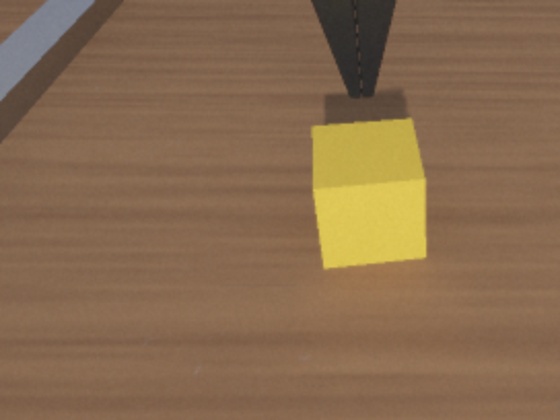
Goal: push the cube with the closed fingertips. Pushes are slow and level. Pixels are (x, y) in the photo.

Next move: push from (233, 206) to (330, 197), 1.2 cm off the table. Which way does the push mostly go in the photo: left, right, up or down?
right

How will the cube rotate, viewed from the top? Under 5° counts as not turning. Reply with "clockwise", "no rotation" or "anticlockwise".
no rotation
